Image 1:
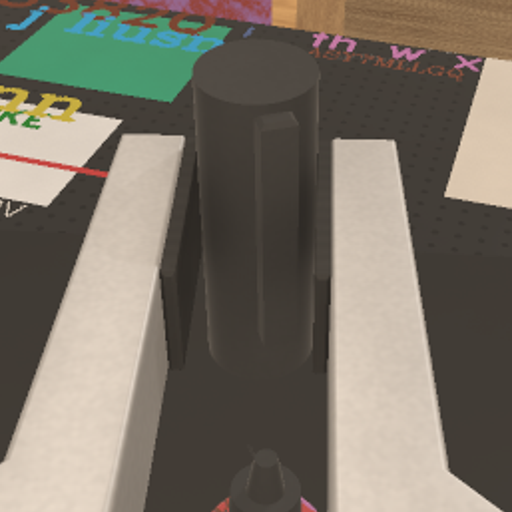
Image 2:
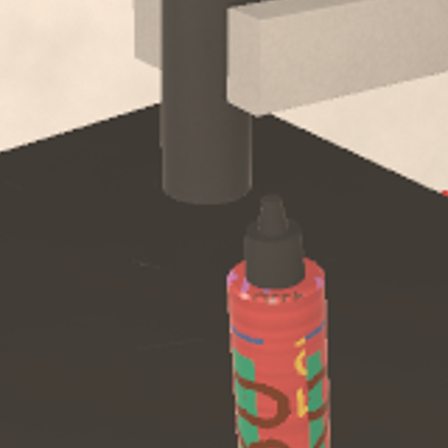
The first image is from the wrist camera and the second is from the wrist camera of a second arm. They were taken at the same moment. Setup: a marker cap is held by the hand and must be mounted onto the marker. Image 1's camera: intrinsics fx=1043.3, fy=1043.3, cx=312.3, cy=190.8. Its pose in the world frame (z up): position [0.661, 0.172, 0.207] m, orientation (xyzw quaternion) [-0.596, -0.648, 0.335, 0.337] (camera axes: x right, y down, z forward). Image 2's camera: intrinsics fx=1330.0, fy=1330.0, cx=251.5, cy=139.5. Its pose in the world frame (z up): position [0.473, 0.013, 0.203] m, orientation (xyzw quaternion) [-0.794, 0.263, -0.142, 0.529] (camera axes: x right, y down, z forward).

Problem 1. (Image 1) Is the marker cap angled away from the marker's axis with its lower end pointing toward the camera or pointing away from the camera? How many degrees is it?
4 deg away

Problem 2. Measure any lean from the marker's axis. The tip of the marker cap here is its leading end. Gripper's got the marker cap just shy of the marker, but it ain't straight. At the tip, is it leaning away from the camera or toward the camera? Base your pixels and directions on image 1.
Away

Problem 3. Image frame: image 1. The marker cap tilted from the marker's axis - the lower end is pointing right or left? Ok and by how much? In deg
1 deg right

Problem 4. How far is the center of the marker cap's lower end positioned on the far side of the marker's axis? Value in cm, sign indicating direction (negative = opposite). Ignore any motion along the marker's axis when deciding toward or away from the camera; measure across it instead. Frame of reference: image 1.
+1.28

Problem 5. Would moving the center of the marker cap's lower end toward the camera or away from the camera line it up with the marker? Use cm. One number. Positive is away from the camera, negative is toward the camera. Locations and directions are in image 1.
-1.28

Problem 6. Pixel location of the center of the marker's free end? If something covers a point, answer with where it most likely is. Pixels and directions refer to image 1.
[266, 458]

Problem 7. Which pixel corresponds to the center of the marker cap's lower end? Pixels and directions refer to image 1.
[261, 342]

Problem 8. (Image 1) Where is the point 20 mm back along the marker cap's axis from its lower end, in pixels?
[258, 217]

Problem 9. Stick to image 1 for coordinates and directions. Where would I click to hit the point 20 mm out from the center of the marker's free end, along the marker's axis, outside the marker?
[268, 328]

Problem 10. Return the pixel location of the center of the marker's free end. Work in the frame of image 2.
[271, 198]

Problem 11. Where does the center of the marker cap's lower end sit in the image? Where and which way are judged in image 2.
[206, 186]

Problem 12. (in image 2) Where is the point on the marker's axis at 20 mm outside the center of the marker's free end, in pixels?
[265, 76]

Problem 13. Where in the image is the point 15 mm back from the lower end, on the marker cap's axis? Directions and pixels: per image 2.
[207, 89]

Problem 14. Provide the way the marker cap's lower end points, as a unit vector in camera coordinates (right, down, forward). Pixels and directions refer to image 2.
[-0.02, 0.93, 0.37]

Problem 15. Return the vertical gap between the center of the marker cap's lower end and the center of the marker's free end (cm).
0.67

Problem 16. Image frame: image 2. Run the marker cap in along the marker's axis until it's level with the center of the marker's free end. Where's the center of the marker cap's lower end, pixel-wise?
[209, 227]

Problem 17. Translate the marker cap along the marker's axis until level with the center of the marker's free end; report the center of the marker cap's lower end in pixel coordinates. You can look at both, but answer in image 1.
[260, 382]

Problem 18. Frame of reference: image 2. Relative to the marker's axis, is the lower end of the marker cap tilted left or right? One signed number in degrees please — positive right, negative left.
-4
